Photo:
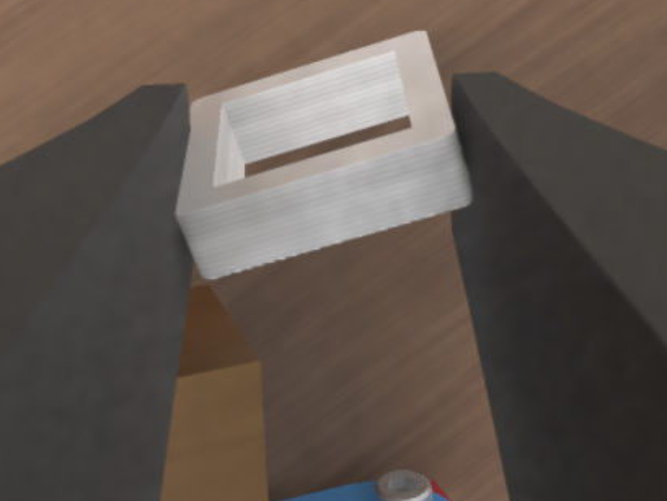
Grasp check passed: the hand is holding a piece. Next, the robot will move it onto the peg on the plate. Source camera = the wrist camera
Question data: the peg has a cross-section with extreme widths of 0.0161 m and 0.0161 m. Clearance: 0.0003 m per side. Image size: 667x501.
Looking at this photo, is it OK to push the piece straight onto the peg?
No. Tilt the piece's back end 16° right and 5° away from the camera, pivoting on its leading end. Turn it 20° counterclockwise, as seen from its back end. Shift the piece 17.3 mm left and 4.5 mm toward the camera. Then guide it straight on.
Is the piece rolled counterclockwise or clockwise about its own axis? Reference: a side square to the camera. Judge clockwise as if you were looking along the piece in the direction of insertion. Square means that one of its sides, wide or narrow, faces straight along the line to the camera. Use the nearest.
Clockwise
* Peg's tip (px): (144, 337)
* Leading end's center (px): (332, 179)
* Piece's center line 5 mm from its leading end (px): (314, 130)
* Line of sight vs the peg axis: 62°
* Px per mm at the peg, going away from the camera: 5.4
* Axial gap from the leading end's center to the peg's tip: 12.0 mm
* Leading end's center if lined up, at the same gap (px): (133, 210)
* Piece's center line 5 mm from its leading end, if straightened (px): (330, 125)
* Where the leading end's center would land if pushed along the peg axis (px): (335, 301)
